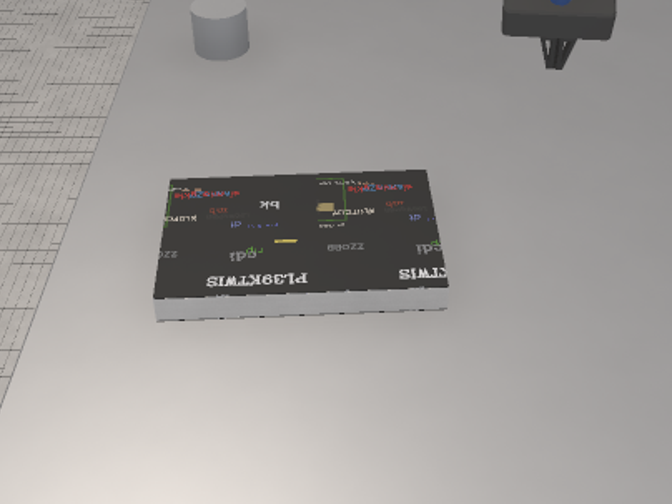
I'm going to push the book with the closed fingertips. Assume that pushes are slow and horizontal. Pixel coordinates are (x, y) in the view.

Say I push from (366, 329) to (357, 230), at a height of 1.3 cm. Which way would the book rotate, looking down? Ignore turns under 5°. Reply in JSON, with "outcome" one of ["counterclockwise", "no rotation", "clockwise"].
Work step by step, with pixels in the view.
In the view, it goes mostly up.
The center of mass is at (300, 240).
The push's line passes right of the center of mass.
Pushing up, right of the center of mass, turns it counterclockwise.
Answer: {"outcome": "counterclockwise"}
